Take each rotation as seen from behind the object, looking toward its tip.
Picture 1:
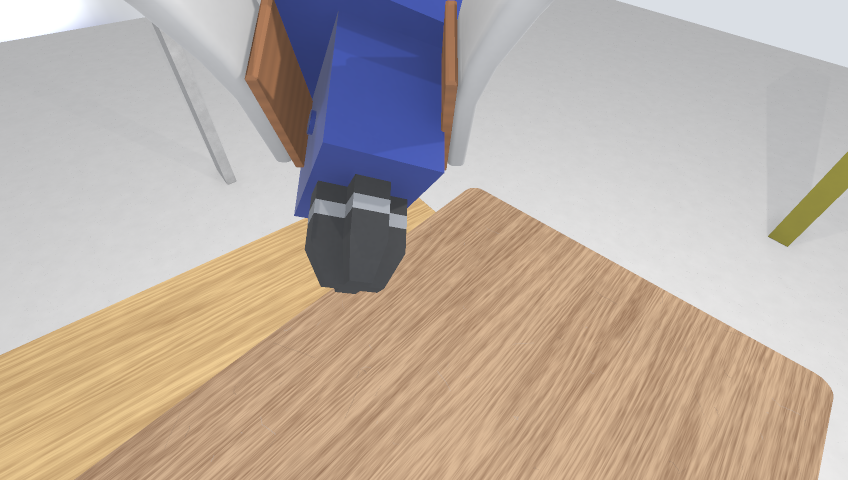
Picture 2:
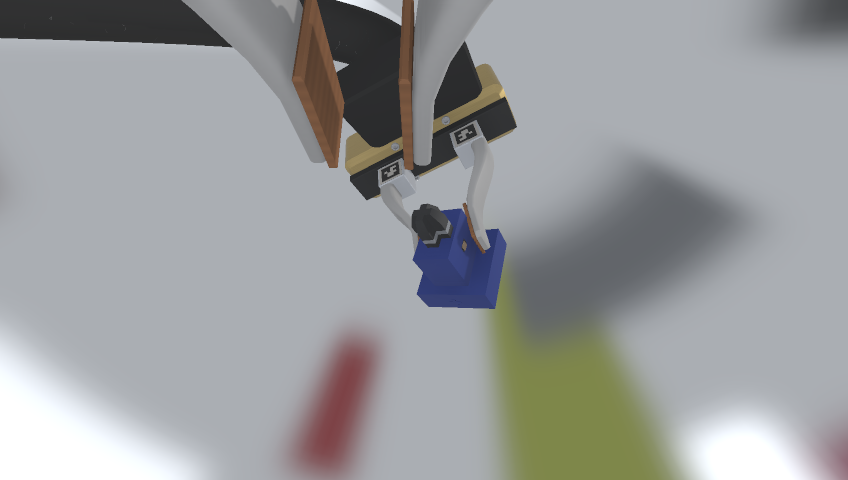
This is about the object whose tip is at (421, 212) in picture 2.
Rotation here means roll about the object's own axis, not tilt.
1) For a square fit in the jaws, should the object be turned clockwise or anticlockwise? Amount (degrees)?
24° clockwise
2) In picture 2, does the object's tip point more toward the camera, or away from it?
Toward
